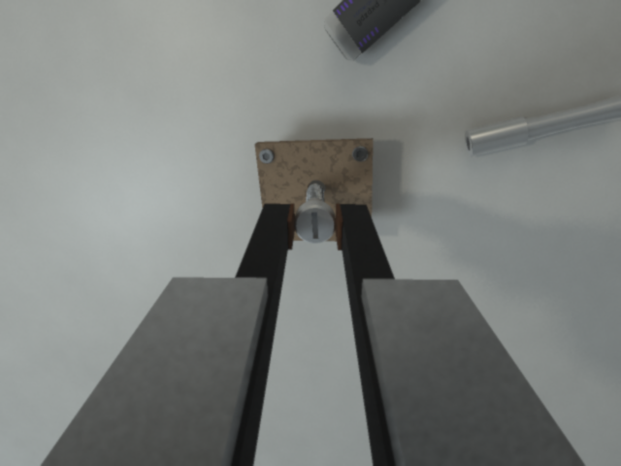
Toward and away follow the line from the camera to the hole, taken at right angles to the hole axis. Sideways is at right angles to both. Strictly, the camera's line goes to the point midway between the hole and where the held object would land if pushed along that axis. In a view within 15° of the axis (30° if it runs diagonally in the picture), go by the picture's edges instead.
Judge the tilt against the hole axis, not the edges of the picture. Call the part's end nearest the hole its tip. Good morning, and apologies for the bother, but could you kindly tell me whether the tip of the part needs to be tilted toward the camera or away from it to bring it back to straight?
Toward
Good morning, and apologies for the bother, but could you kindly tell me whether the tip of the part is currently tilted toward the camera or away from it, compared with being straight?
Away
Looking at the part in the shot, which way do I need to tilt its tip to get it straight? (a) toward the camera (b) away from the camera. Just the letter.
a
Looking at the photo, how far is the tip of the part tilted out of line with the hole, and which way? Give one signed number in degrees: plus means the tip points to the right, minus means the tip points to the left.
-7°
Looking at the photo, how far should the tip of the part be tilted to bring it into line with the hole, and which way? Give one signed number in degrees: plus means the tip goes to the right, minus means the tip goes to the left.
7°
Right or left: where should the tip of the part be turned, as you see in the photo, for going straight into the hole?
right
